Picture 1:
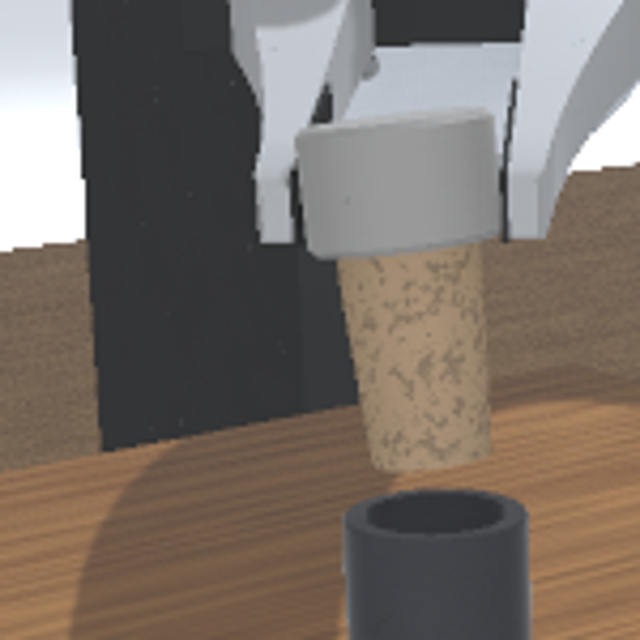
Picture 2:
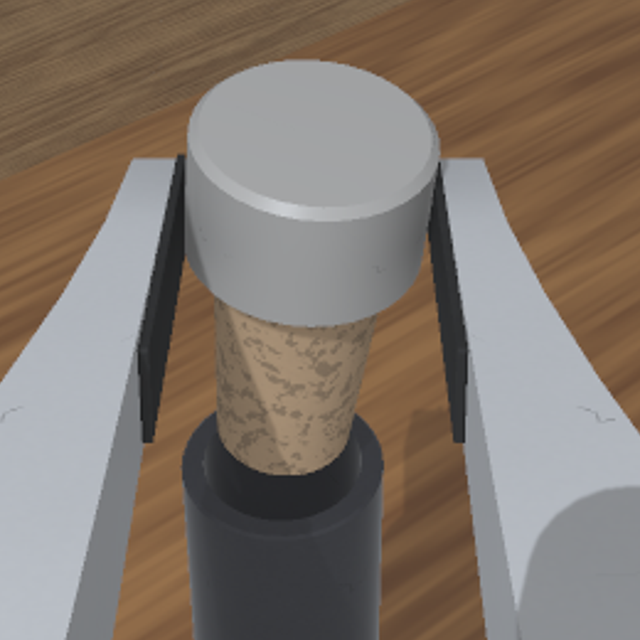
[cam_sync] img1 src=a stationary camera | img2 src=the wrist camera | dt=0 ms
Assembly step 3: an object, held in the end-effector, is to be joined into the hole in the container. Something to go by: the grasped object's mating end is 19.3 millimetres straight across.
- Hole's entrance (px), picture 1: (435, 512)
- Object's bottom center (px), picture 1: (432, 457)
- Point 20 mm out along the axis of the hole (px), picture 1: (430, 371)
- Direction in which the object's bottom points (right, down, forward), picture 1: [0.12, 0.98, 0.18]
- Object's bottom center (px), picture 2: (283, 422)
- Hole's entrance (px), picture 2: (282, 459)
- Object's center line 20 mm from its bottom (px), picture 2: (296, 308)
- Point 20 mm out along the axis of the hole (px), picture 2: (279, 342)
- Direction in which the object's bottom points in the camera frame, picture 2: [-0.09, 0.78, 0.61]
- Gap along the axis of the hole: 8 mm
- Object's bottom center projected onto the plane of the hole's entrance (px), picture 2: (284, 466)
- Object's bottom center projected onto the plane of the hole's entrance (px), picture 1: (433, 510)

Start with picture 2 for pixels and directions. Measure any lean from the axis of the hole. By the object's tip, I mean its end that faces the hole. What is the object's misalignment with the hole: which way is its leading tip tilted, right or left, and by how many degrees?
Left, 5 degrees

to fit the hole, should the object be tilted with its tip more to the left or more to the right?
right

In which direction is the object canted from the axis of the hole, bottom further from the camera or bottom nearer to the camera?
Further

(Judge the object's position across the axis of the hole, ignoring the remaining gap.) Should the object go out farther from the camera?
Yes

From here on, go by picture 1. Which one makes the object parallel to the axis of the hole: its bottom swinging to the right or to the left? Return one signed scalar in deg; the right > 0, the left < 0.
-5

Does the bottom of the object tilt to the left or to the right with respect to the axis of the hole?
Right
